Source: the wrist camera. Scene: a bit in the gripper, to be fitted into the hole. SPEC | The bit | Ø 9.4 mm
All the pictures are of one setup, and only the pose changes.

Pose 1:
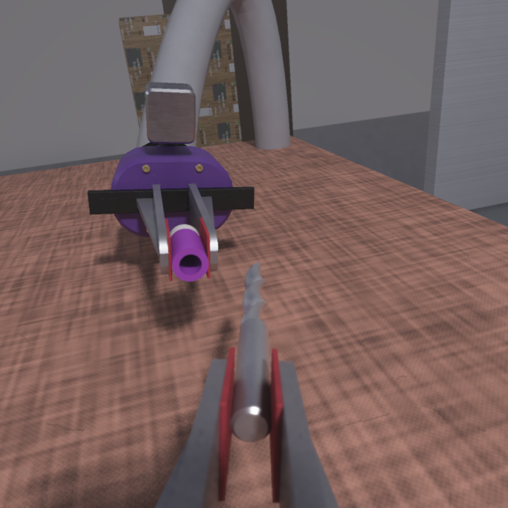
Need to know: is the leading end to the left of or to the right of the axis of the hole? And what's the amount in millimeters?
right, 25.4 mm

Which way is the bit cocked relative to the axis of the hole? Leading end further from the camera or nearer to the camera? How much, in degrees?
further, 9.5 degrees

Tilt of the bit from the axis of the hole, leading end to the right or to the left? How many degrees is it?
right, 11.3 degrees

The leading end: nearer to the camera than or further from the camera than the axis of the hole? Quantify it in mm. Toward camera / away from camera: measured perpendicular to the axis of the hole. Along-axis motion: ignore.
further, 15.2 mm

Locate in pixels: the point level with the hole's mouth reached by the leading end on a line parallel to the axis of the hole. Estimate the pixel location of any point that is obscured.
(255, 271)

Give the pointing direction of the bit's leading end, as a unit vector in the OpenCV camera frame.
[0.01, -0.29, 0.96]

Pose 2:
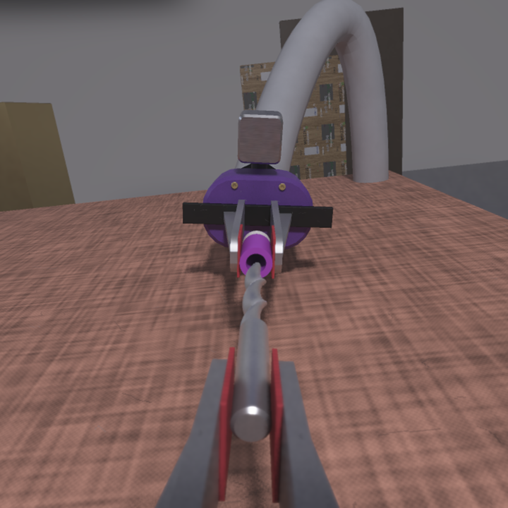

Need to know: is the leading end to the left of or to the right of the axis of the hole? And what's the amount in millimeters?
0.0 mm

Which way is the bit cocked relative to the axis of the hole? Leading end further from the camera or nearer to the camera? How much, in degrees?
0.0 degrees

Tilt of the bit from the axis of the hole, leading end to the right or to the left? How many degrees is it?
0.0 degrees

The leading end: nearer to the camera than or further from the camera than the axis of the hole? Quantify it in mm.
0.0 mm

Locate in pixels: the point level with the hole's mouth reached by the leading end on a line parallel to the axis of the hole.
(256, 263)

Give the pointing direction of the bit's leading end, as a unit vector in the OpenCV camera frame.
[0.01, -0.29, 0.96]
